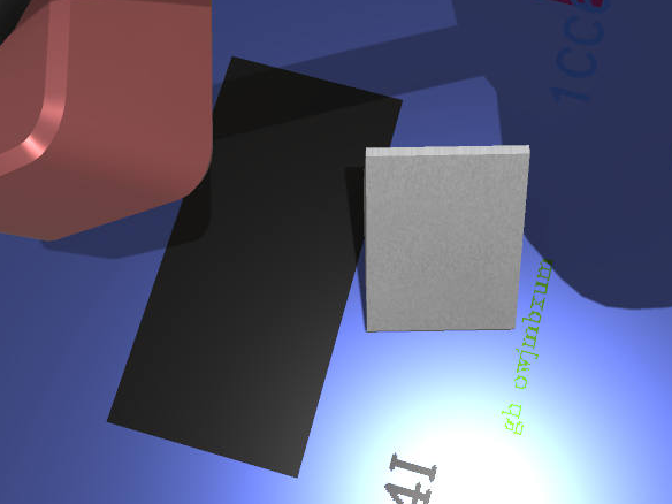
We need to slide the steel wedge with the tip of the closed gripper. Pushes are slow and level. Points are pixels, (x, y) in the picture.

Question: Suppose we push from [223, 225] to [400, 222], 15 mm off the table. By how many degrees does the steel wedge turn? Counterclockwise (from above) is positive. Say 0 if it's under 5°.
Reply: 0
